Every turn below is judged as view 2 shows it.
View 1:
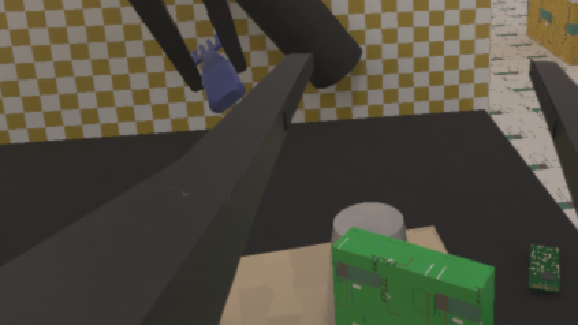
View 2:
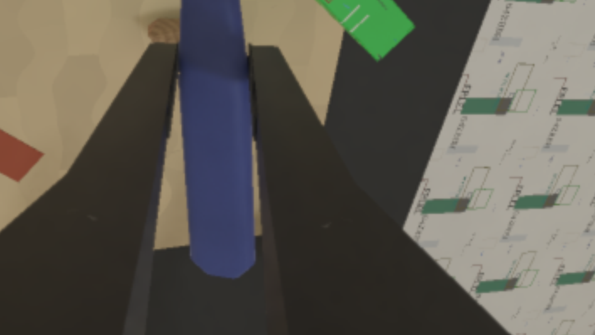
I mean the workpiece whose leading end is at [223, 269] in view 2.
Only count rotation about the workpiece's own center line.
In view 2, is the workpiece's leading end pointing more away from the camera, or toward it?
Away
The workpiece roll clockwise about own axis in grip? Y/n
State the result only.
Yes
